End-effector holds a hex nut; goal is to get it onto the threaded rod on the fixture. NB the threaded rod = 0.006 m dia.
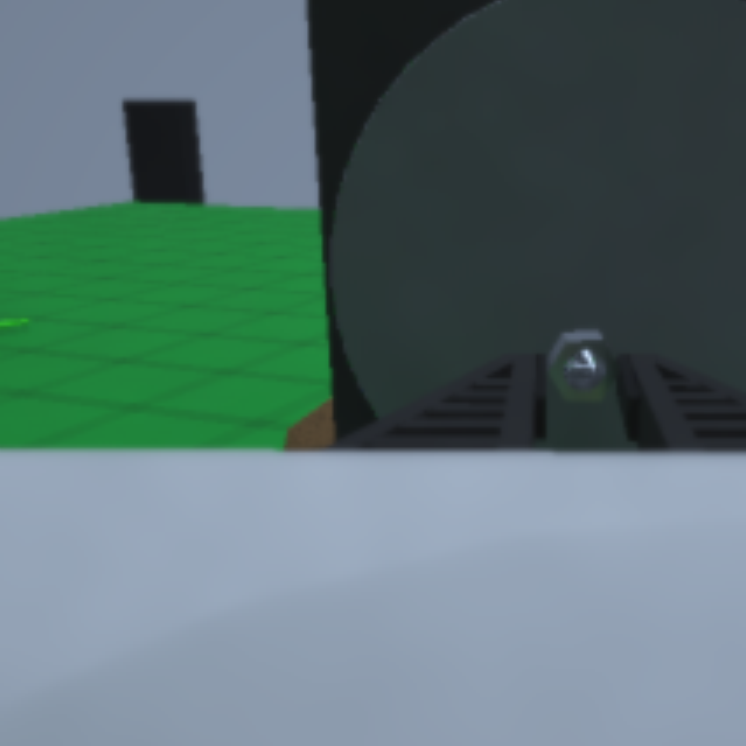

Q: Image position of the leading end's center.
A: (579, 360)

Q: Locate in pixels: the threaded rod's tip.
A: (579, 382)

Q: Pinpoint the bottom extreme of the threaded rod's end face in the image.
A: (579, 399)

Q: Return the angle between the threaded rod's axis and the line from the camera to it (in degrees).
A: 15°

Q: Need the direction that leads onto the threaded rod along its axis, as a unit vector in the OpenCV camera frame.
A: [0.00, -0.28, 0.96]

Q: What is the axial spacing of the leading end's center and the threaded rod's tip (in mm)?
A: 1 mm

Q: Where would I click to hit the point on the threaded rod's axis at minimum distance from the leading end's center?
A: (580, 384)

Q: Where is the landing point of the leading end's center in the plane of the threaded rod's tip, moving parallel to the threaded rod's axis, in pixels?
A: (579, 358)

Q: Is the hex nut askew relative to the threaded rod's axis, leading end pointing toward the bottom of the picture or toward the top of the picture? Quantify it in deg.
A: Up, 3°

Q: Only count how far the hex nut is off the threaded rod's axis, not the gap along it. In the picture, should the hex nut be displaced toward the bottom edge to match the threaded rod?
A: Yes

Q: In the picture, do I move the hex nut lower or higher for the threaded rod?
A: Move it lower in the picture.
